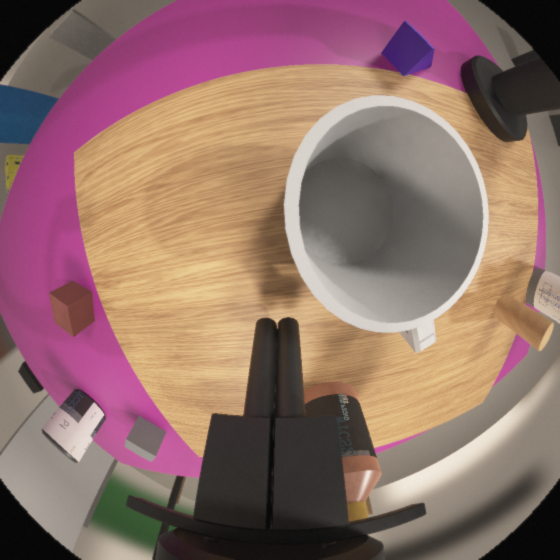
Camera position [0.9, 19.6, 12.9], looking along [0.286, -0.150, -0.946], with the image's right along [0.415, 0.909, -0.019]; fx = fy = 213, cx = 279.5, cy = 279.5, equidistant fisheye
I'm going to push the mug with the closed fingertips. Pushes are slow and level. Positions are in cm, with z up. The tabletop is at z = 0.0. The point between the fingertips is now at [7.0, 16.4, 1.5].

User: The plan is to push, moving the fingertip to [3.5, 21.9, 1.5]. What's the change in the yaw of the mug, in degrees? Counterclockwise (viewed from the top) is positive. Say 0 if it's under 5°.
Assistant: 0

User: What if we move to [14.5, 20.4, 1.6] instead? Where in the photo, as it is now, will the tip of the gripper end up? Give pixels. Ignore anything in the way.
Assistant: [364, 380]

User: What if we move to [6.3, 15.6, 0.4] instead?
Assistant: [262, 312]

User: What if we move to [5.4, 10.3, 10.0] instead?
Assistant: [123, 437]
